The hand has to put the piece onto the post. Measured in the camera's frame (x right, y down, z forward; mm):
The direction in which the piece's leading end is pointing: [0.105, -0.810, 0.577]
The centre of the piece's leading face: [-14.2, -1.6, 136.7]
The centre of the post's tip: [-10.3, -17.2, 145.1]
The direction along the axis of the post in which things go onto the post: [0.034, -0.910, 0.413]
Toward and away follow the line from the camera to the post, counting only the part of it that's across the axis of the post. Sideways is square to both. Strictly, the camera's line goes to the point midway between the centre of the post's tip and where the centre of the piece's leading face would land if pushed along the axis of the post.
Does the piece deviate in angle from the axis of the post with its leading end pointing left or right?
Right

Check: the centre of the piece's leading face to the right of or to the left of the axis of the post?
Left

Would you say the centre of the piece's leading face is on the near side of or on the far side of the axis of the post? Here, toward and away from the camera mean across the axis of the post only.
Near side

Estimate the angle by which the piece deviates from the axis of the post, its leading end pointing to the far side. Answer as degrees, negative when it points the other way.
+10
